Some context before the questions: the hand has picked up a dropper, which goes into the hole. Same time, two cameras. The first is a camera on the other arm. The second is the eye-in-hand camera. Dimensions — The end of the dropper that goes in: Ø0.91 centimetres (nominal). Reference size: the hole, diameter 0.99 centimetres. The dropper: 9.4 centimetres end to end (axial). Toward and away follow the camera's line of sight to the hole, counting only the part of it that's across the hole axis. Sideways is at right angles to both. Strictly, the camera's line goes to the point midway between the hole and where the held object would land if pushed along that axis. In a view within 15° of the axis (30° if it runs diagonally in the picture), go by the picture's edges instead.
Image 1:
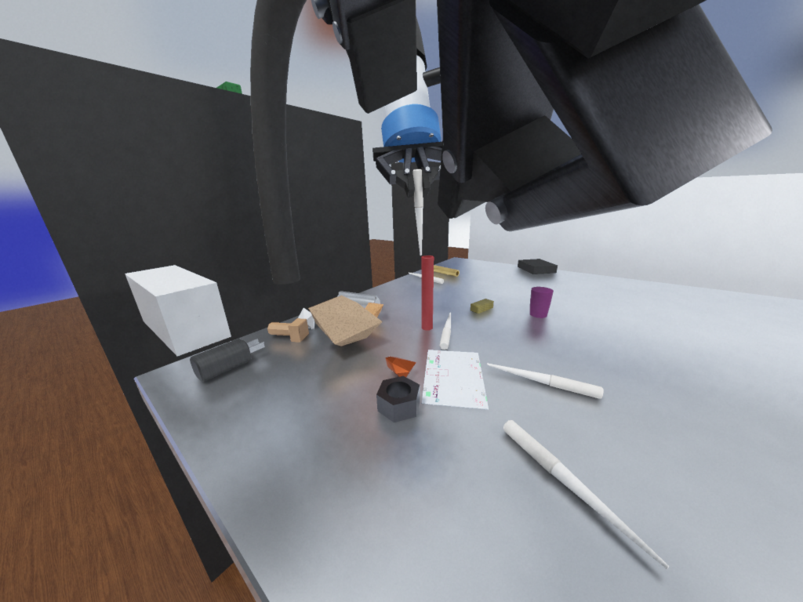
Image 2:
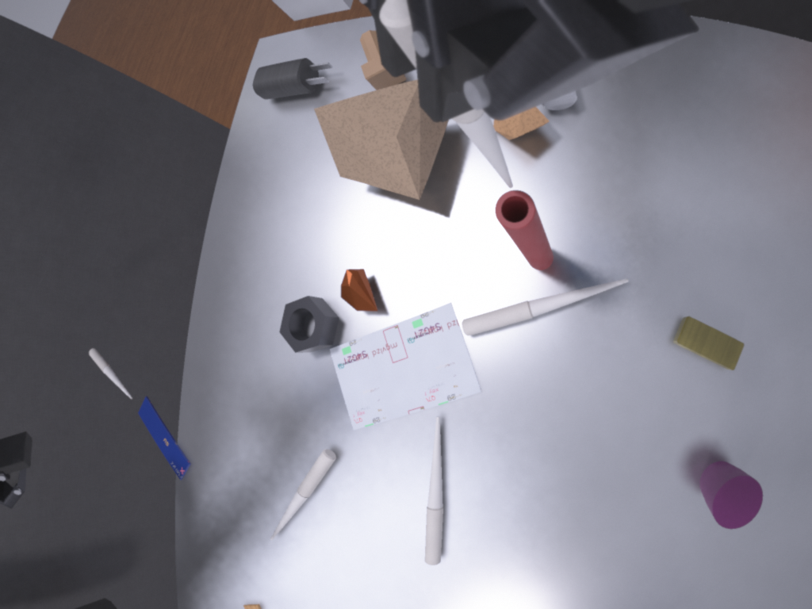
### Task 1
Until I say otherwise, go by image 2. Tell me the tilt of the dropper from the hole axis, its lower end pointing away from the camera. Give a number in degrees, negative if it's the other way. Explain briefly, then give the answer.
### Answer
If it were straight, the dropper would be seen about 21° from end-on
It's seen about 24° from end-on
Its tail end leans 24 - 21 = 3° away from the camera, so its lower end points toward the camera
Answer: -3

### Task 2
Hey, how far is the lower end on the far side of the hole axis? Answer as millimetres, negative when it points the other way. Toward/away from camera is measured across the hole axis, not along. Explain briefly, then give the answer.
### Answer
Image 2: lower end at [510, 185], hole at [514, 209]
Image 1: lower end at [420, 255], hole at [427, 256]
Let g be the gap along the axis, d the offset away from image 2's camera, and s the offset to the right in image 2
s ≈ 2.6 mm
In image 2 it looks 7.9 mm out along the axis: 0.32 g + 0.95 d - 0.02 s = 7.9
In image 1 it looks 1.7 mm out along the axis: 0.98 g + 0.21 s = 1.7
Solving: g = 1.2 mm, d = 8.0 mm
Answer: 8.0
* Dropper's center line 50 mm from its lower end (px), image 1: [419, 211]
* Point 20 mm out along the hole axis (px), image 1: [427, 239]
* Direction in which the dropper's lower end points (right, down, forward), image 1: [0.07, 0.93, 0.36]
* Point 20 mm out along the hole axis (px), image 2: [504, 191]
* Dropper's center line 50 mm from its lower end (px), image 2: [472, 117]
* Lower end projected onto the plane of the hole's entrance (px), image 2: [511, 187]
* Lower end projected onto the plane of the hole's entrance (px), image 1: [420, 256]
